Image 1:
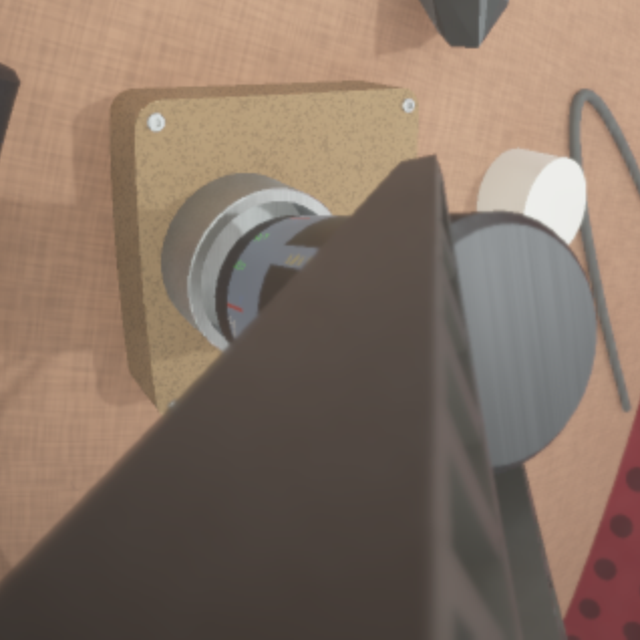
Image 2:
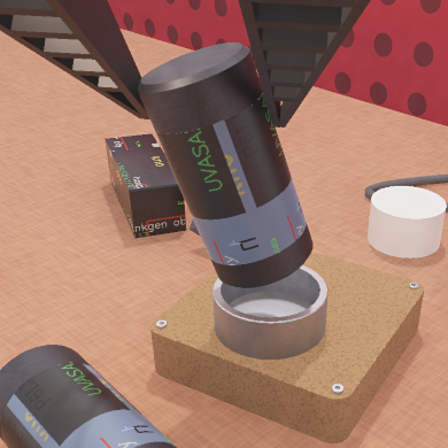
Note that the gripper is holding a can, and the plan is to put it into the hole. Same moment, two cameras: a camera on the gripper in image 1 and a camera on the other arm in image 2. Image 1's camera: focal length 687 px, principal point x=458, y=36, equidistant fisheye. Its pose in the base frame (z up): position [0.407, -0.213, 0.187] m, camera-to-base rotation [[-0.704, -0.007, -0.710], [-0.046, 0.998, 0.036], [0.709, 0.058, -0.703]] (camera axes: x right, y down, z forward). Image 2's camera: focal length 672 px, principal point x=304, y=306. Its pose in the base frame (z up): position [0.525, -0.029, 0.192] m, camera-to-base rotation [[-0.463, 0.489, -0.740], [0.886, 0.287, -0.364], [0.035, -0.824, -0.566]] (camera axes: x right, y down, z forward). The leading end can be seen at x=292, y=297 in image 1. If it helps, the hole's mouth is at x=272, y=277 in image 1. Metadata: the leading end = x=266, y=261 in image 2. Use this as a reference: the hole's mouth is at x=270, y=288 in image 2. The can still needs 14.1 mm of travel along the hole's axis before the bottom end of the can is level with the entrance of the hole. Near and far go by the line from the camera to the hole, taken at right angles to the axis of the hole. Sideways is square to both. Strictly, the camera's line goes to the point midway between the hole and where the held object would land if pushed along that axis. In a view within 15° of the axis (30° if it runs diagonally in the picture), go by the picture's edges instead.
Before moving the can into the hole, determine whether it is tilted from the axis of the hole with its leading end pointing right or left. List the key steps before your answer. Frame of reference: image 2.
Leading end at x=266, y=261
50 mm back along its center line: x=222, y=145
If it were straight, that would be at x=266, y=139
The difference has a component of 44.7 px left
At about 2.83 px/mm, that's 44.7 / 2.83 = 15.8 mm
Its tail end leans asin(15.8 / 50) = 18° that way, so its leading end points right
Answer: right
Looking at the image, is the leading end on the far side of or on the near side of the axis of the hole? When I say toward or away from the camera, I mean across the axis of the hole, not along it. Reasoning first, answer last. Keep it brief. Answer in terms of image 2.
Image 2: leading end at x=266, y=261, hole at x=270, y=288
Image 1: leading end at x=292, y=297, hole at x=272, y=277
Let g be the gap along the axis, d the offset away from image 2's camera, and s the offset to the right in image 2
s ≈ -1.7 mm
In image 2 it looks 10.6 mm out along the axis: 0.84 g + 0.54 d = 10.6
In image 1 it looks 1.5 mm across the axis (down is positive): -0.94 d + 0.35 s = 1.5
Solving: g = 14.1 mm, d = -2.2 mm
Answer: near side
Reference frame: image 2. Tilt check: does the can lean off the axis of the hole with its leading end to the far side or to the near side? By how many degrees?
1° to the near side
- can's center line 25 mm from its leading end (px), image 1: x=338, y=309
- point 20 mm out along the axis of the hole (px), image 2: x=270, y=245
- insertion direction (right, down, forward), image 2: [-0.03, 0.82, 0.57]
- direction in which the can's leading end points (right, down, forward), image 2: [0.28, 0.79, 0.54]
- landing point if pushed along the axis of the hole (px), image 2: x=266, y=291
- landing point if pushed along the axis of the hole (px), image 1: x=263, y=278
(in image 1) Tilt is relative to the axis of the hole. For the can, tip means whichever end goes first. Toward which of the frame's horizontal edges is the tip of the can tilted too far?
Toward the bottom edge
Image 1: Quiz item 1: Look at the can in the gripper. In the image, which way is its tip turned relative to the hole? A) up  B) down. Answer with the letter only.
B
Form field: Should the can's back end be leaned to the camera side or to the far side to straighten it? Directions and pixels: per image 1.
The back end should be leaned 17° to the far side.
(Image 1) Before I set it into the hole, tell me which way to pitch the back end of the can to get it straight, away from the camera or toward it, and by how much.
Away from the camera by 17°
